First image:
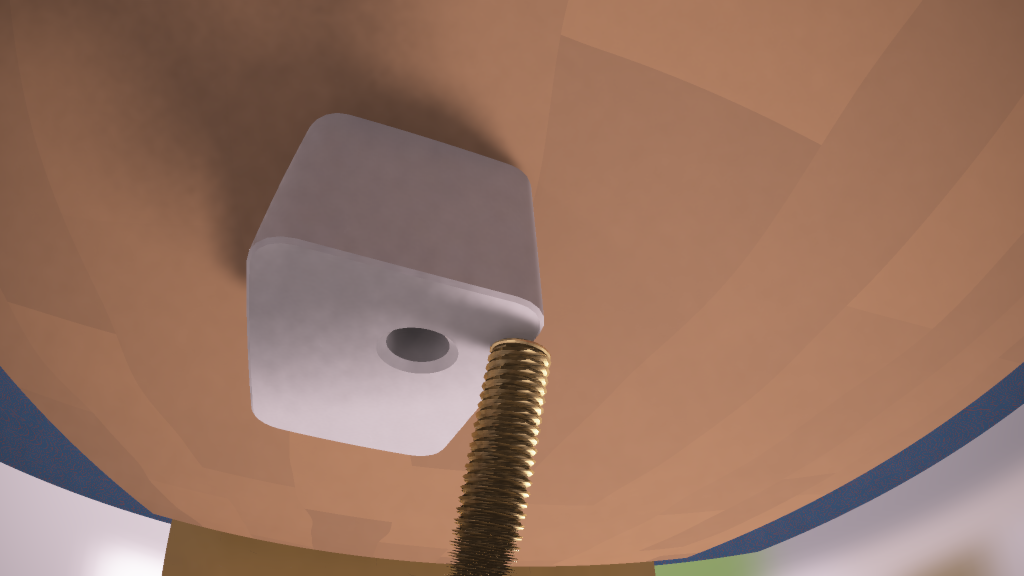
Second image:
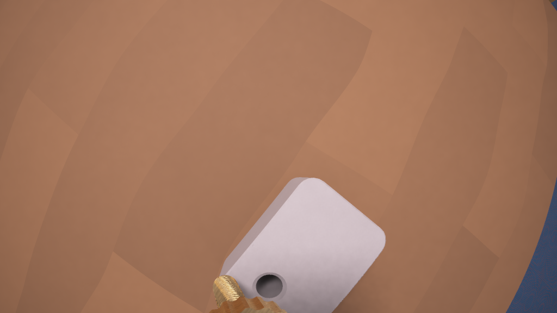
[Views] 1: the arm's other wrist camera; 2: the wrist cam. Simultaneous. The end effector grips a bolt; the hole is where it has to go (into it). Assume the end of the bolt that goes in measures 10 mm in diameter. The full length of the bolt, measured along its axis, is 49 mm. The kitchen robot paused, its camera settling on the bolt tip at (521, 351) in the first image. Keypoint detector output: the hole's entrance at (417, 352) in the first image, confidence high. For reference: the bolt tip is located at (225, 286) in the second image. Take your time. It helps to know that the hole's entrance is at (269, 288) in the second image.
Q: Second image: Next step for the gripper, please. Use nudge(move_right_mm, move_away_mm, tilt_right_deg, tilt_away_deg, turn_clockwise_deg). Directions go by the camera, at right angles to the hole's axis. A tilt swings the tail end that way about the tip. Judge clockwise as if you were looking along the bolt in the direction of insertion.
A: nudge(17.3, 0.5, -13, 5, 0)

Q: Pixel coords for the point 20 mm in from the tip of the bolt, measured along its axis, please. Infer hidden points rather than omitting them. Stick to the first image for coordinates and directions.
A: (498, 475)

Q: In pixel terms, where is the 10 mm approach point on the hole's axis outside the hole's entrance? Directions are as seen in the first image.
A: (412, 405)

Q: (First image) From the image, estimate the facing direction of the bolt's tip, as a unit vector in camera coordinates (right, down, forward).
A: [0.17, -0.82, 0.55]

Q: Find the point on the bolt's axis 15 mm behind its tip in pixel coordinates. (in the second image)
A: (230, 300)

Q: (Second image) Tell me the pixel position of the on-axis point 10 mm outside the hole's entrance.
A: (271, 298)

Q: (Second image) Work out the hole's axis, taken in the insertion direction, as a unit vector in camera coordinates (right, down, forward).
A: [-0.09, 0.07, 0.99]

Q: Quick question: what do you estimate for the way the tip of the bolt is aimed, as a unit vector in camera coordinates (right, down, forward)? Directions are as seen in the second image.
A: [-0.31, 0.13, 0.94]

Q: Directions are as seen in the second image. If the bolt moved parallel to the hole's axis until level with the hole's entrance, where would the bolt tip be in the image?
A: (225, 284)

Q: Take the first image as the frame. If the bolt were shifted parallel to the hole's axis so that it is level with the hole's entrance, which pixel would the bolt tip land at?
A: (520, 340)
